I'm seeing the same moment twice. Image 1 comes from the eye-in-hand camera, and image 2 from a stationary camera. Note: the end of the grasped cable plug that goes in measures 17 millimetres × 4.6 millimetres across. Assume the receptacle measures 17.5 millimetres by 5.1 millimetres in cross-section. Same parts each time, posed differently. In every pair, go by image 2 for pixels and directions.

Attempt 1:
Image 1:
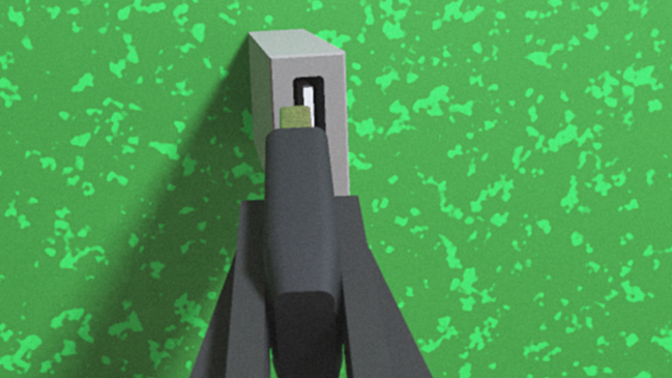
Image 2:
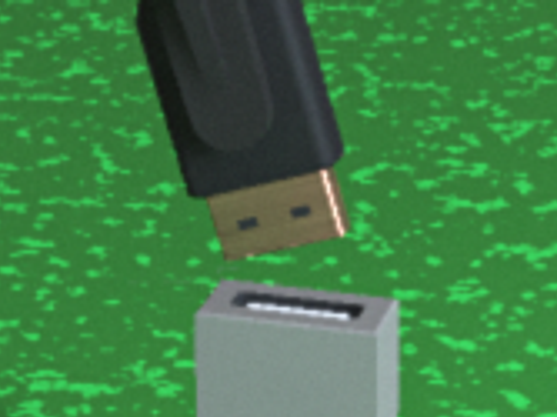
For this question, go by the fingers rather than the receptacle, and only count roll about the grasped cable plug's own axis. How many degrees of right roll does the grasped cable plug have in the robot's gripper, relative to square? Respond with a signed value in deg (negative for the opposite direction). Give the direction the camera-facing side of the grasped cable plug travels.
0
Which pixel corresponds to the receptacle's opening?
(297, 305)
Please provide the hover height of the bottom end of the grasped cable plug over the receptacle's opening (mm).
7.0

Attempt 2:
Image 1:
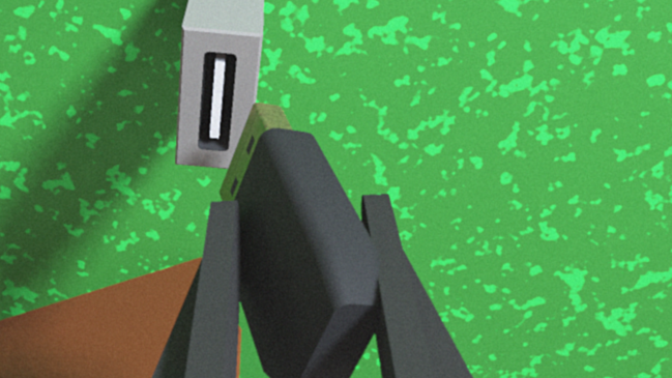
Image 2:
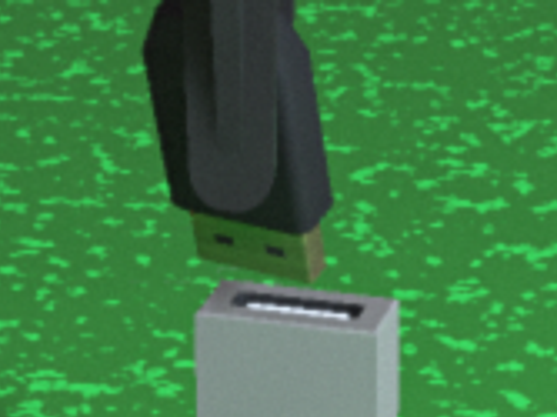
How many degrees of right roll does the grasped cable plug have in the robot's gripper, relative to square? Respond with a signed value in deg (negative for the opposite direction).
-24
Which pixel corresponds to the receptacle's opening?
(297, 305)
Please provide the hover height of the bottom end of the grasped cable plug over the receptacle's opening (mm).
7.9

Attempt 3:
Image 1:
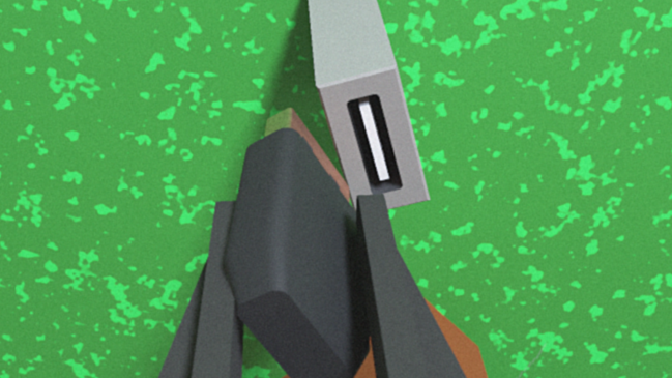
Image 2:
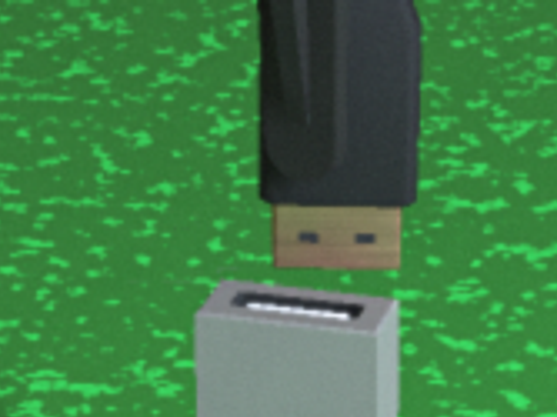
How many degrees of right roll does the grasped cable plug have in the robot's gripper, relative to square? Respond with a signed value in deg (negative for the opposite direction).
30
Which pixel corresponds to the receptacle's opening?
(297, 305)
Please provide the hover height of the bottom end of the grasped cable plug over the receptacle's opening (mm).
2.2
